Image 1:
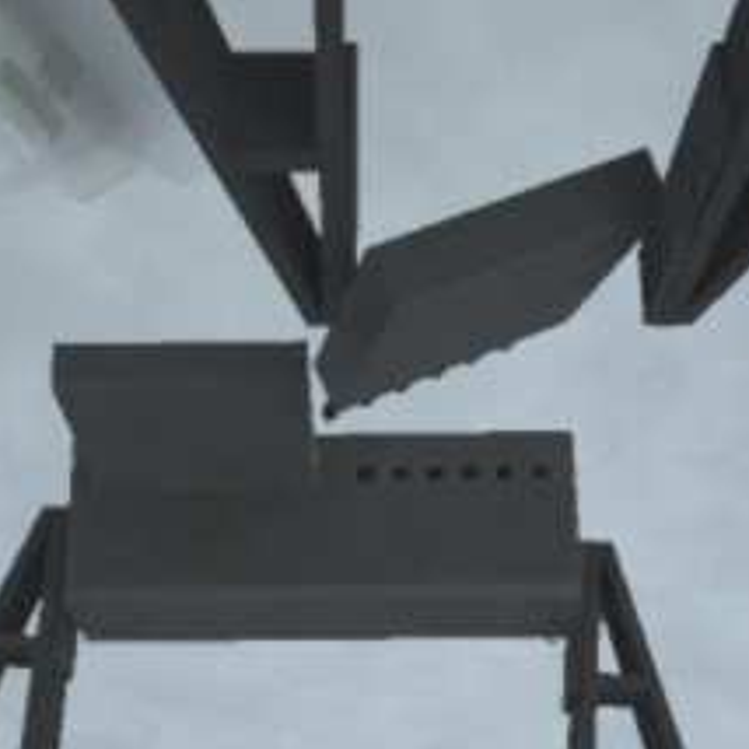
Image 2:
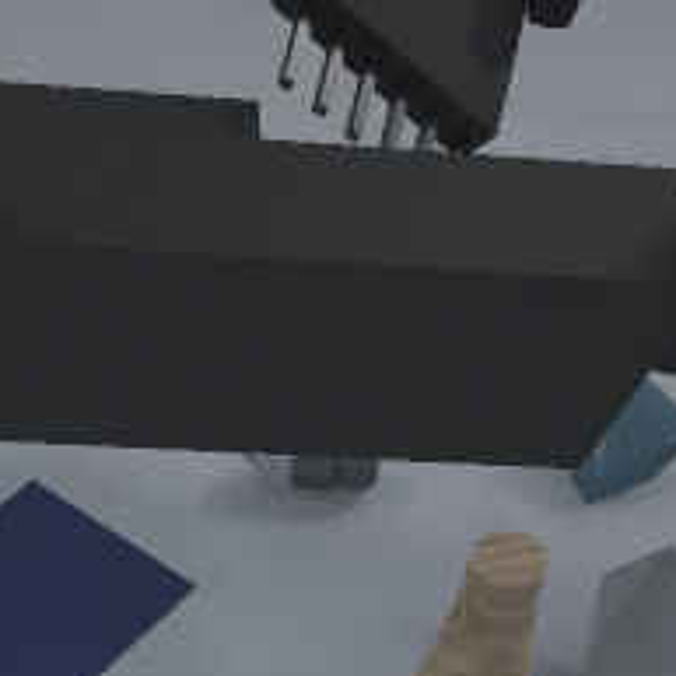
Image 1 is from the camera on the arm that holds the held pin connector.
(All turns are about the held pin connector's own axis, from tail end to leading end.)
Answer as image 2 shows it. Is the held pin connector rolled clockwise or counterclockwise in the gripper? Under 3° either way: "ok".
clockwise

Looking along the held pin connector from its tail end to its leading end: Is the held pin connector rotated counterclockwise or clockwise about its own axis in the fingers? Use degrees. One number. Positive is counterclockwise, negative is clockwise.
+26

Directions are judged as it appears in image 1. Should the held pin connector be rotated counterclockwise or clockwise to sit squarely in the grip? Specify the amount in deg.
clockwise, 26°
